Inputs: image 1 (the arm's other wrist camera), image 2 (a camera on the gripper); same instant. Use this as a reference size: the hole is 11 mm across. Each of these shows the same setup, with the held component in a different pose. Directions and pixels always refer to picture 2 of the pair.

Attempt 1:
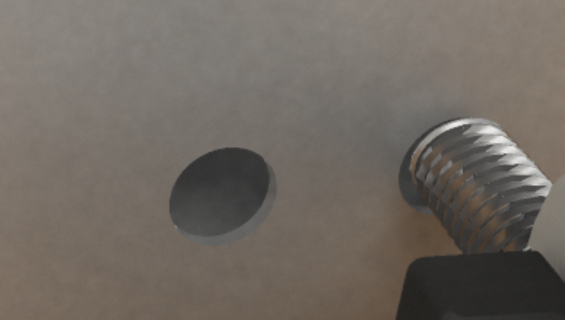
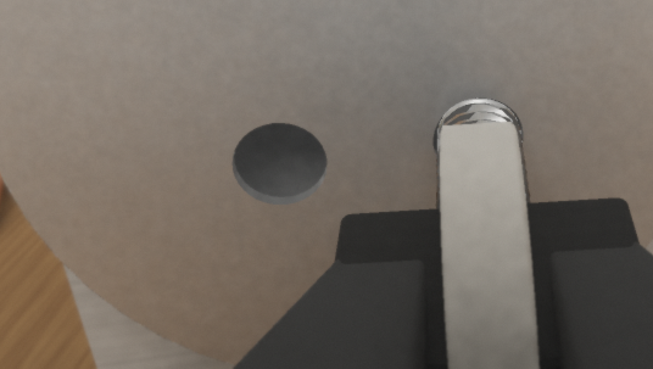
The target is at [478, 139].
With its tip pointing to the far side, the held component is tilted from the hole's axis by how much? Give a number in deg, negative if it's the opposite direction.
-6
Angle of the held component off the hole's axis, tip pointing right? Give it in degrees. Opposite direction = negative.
8
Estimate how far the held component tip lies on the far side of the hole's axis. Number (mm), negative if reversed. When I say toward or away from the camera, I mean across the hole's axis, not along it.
-1.6
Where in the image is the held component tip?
[478, 131]

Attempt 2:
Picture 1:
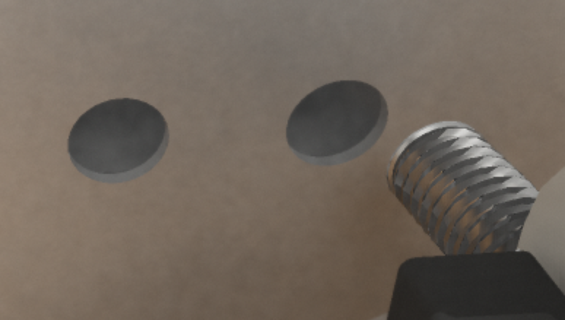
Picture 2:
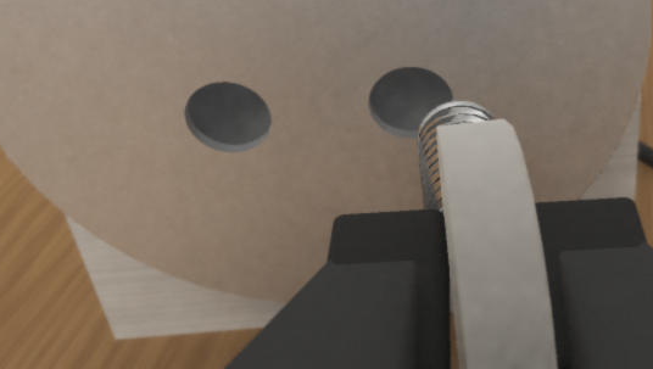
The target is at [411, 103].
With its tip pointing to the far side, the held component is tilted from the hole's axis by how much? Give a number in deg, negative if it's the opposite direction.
1
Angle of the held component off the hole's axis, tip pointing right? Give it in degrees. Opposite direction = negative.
-3
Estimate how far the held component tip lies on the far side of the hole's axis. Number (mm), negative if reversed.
-1.5
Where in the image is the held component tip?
[458, 134]

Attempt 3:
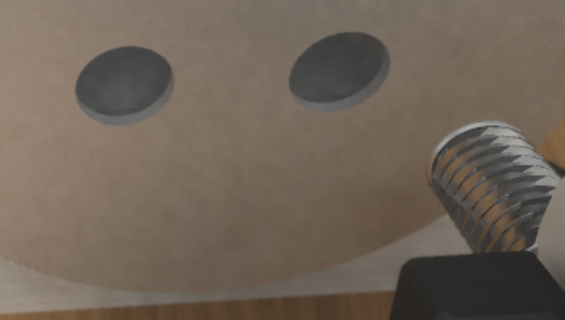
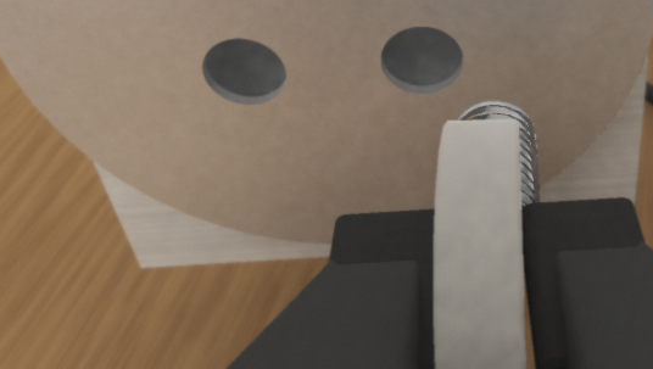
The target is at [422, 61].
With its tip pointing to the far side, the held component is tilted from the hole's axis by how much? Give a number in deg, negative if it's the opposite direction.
7
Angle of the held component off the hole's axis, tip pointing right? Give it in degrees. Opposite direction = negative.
4
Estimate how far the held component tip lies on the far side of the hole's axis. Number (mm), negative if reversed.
0.4
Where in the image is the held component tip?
[494, 133]

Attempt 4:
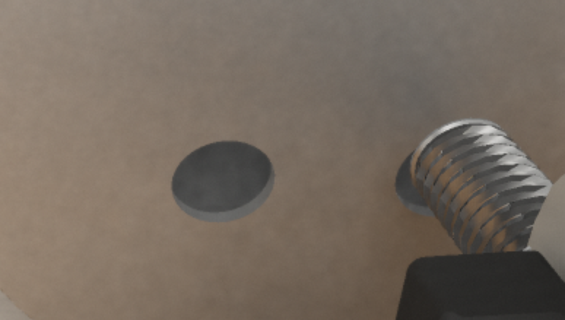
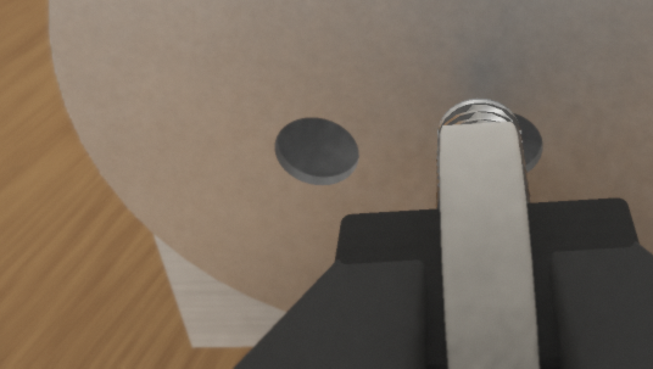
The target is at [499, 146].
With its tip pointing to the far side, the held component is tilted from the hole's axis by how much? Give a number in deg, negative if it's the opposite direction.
0
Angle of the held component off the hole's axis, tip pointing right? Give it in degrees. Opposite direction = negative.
-3
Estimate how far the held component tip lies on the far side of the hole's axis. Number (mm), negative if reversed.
-6.1
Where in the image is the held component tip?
[478, 131]

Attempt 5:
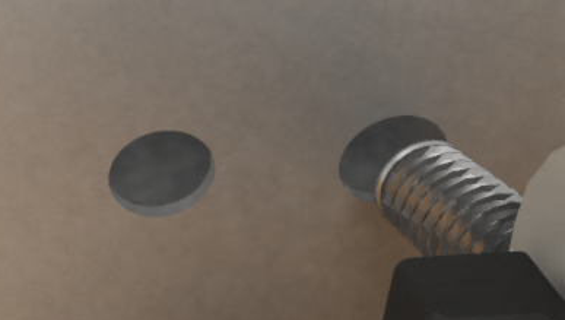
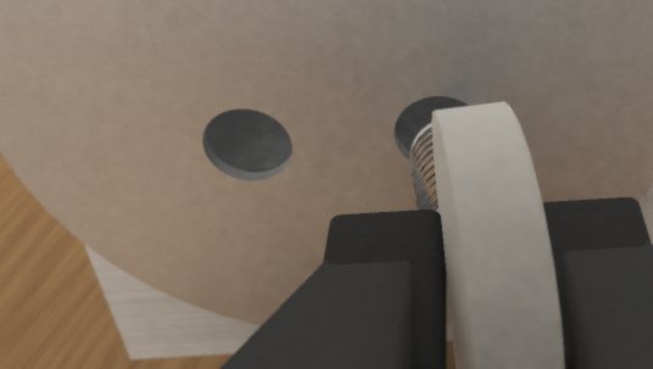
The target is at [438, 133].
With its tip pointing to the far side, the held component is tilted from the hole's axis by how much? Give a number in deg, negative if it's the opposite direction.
8
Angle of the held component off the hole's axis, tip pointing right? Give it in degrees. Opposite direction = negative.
-7
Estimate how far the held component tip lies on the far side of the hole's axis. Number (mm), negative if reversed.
0.3
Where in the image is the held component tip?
[450, 151]
